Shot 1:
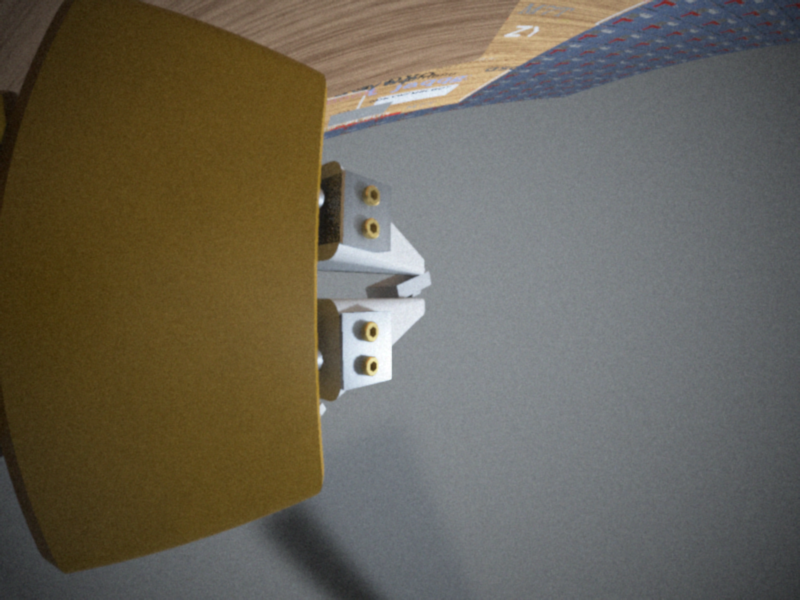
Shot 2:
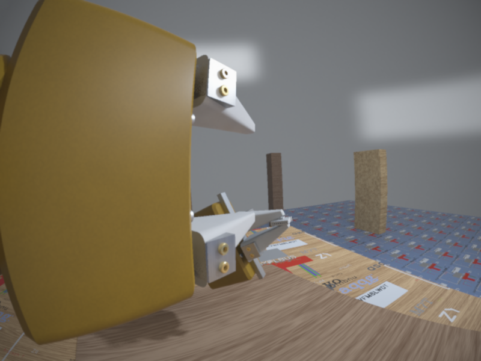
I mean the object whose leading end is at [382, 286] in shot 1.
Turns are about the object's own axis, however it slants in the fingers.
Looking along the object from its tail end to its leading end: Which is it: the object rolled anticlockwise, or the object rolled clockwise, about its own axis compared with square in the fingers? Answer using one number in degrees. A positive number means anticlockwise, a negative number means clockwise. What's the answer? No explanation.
17
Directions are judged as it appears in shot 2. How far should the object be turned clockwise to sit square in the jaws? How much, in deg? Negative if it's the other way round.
-17
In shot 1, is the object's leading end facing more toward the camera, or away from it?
away
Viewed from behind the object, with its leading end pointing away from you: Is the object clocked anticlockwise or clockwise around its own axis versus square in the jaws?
anticlockwise
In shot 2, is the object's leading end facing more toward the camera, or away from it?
toward
